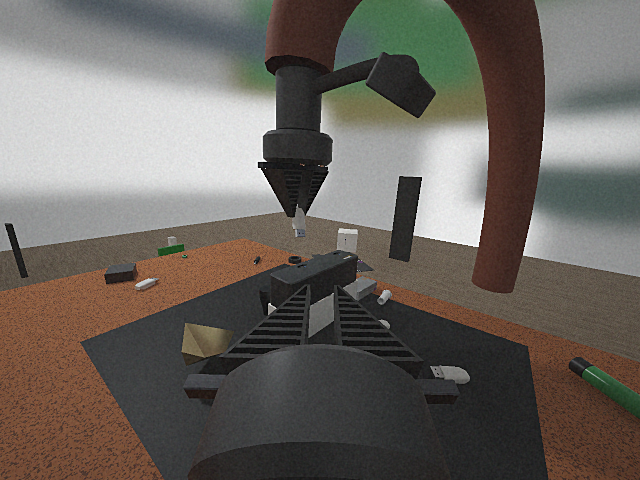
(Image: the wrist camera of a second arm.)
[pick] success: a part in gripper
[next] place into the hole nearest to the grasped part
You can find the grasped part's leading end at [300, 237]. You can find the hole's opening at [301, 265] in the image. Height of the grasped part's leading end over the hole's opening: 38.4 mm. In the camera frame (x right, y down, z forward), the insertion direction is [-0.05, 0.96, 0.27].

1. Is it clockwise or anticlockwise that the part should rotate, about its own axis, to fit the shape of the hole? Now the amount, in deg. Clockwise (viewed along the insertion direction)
Unclear from this view: probably between 30° clockwise and 10° anticlockwise. I'd look again from closer, or from another side.
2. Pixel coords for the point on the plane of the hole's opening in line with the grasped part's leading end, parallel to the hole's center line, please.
[299, 267]
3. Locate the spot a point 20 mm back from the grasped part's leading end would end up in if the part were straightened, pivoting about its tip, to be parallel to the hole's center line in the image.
[300, 220]
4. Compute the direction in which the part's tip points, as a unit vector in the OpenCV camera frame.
[0.09, 0.99, -0.06]
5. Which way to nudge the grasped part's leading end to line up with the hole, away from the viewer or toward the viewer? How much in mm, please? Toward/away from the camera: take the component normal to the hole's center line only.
Hard to tell from this view: probably between 6.0 mm toward and 8.0 mm away. I'd look again from closer, or from another side.
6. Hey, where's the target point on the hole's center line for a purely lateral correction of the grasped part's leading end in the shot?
[302, 236]
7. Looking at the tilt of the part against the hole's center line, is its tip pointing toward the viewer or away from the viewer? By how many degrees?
toward, 20°
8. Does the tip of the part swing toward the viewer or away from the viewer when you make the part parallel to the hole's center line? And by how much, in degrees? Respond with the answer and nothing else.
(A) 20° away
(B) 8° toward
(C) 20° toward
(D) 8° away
A
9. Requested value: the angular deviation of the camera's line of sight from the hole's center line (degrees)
68°
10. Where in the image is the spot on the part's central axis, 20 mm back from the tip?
[298, 220]
